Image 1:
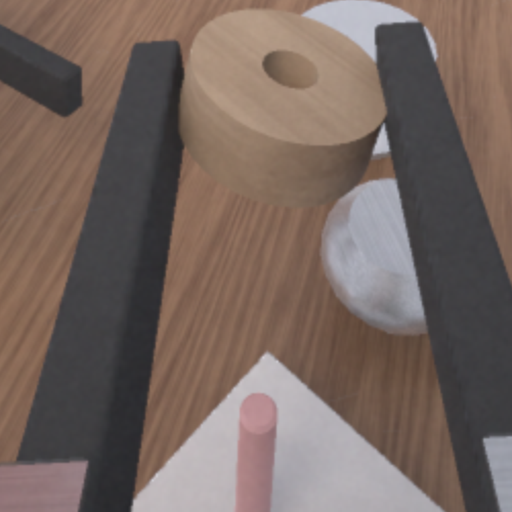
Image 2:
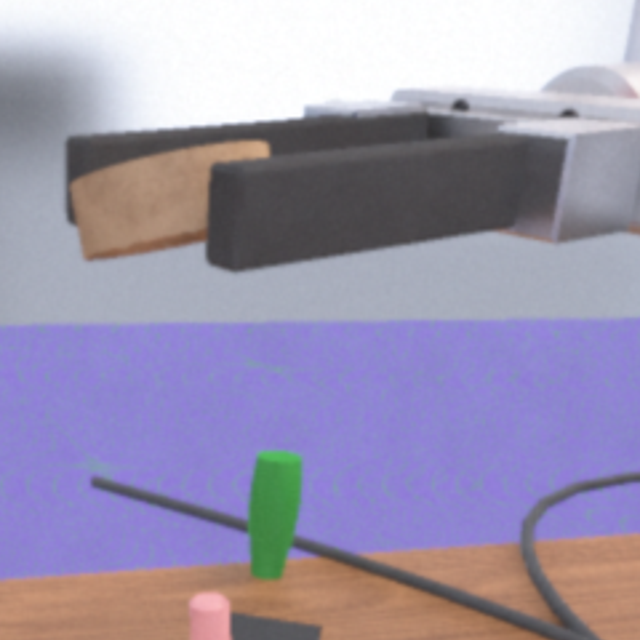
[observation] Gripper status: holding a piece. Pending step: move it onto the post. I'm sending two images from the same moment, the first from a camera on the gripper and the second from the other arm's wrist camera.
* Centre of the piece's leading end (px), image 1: (273, 127)
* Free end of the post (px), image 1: (258, 410)
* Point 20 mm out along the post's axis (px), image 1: (262, 355)
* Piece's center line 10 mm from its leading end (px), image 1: (284, 90)
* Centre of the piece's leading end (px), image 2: (179, 241)
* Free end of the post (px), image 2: (208, 598)
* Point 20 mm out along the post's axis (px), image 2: (205, 523)
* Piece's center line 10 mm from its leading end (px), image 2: (172, 194)
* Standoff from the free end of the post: 86.6 mm
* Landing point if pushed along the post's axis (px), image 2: (197, 603)
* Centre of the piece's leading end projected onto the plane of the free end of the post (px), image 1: (257, 393)
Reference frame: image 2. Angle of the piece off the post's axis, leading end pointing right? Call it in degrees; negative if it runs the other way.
7
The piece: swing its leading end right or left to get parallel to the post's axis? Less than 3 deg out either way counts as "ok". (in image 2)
Left
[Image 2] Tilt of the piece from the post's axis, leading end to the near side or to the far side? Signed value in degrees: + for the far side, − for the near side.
-8
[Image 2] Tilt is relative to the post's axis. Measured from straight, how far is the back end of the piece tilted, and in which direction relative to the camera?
8°, away from the camera
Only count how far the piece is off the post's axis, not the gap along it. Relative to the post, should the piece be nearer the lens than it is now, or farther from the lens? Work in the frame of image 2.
Farther
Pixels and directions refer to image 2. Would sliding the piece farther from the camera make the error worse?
No
